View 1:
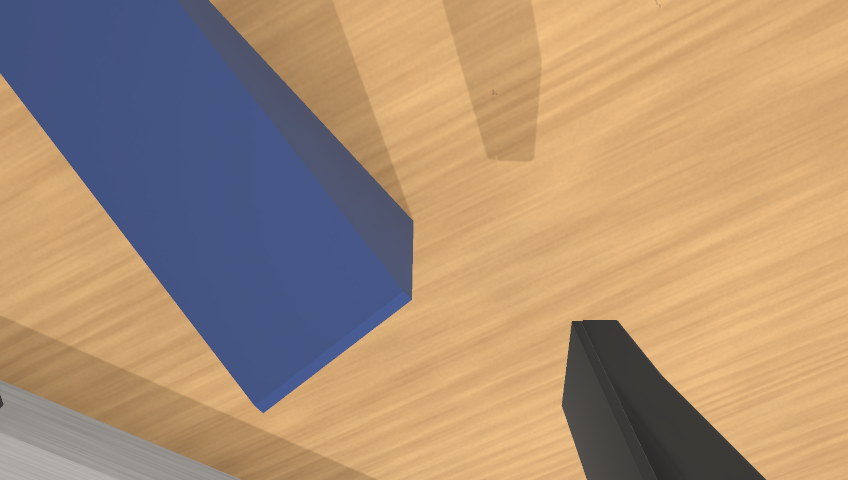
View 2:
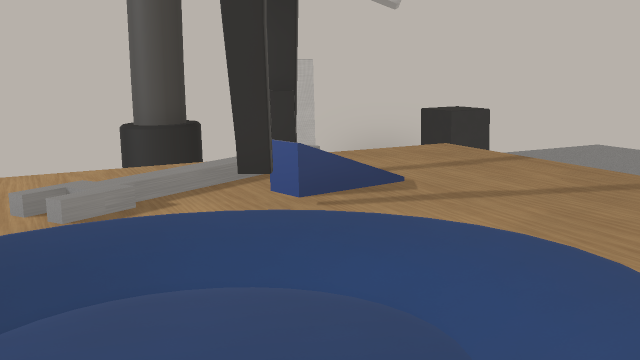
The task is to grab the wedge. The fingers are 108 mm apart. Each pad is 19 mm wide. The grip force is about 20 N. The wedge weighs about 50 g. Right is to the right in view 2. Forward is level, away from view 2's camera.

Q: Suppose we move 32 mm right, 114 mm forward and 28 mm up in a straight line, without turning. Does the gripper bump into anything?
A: Yes
